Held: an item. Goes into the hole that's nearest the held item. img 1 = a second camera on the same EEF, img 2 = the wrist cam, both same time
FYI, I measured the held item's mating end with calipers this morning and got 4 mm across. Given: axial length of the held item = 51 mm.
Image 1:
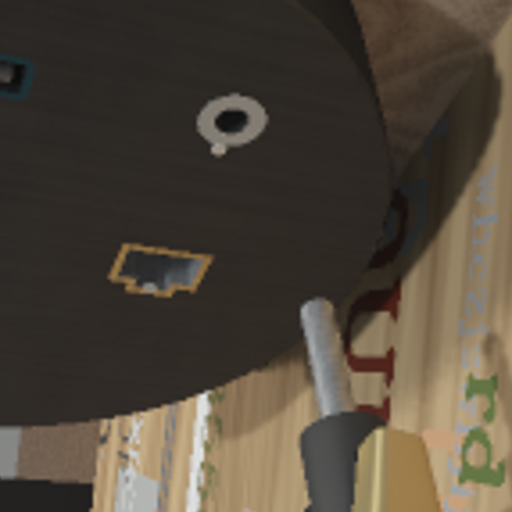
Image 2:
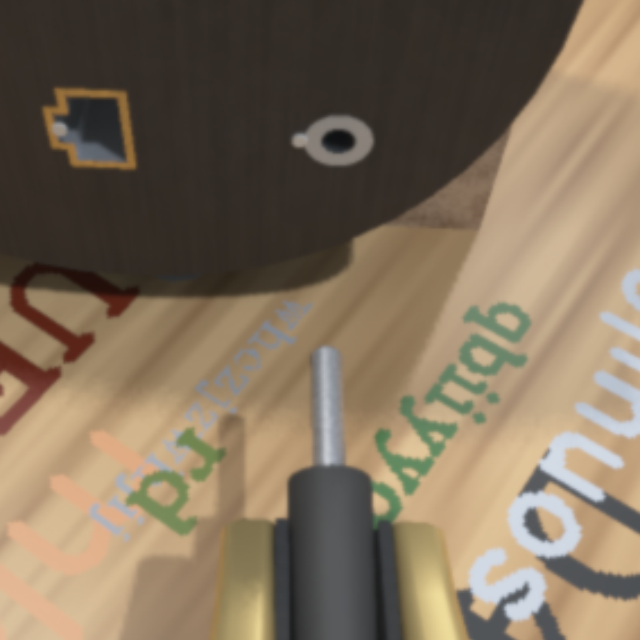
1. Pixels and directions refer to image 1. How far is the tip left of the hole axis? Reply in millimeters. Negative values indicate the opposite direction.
-6.9

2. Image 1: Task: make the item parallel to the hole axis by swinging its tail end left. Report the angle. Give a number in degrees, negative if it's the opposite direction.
1

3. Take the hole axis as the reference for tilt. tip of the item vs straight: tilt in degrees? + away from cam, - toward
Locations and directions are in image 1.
+2°

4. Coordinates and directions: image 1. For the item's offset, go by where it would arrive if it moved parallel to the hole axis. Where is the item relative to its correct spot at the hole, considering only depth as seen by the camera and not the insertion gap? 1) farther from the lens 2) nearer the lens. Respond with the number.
1
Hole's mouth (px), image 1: x=232, y=121
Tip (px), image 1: x=316, y=305
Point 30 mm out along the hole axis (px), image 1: x=256, y=306
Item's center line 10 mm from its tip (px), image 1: x=330, y=375
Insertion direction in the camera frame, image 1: [-0.10, -0.82, 0.57]
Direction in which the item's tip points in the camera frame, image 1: [-0.12, -0.79, 0.60]
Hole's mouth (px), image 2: x=338, y=141
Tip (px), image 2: x=326, y=351
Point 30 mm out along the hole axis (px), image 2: x=333, y=326
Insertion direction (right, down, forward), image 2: [0.08, -0.85, 0.52]
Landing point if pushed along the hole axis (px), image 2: x=330, y=182
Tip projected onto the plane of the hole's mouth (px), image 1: x=286, y=134

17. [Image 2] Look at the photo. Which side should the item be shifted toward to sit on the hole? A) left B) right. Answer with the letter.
B

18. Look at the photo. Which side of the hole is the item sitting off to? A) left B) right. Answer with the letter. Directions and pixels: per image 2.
A
